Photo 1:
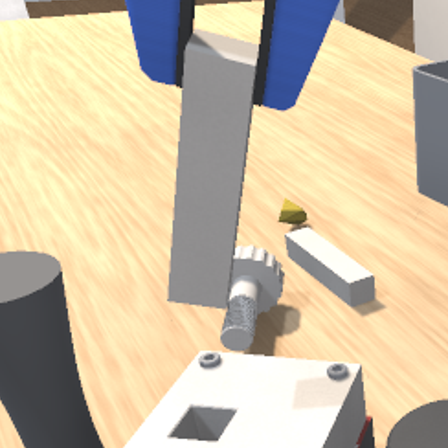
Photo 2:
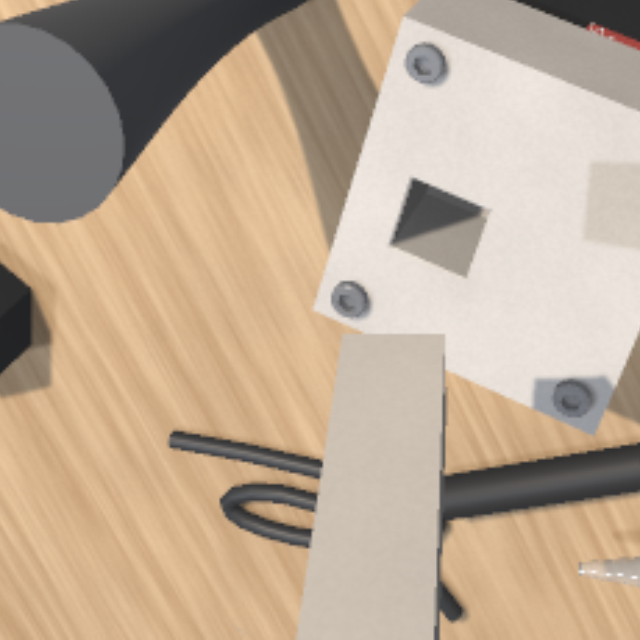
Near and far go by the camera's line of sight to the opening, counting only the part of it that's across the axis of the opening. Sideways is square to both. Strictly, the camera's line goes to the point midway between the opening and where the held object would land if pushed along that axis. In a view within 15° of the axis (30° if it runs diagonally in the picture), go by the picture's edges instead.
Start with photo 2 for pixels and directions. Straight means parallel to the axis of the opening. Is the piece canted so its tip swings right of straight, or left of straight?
Left
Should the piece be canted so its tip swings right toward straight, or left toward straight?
Right
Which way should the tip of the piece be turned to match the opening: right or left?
Right
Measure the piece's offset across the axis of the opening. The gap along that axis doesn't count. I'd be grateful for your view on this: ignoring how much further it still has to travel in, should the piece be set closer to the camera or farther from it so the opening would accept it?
farther
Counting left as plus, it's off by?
-4.8 mm
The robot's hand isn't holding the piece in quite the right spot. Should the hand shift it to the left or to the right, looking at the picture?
It should shift it to the left.
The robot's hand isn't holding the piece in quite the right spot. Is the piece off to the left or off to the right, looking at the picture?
It's off to the right.
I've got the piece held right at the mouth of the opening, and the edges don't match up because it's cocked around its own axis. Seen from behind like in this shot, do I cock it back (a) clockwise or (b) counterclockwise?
a
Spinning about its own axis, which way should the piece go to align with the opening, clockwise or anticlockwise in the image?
It should go clockwise.
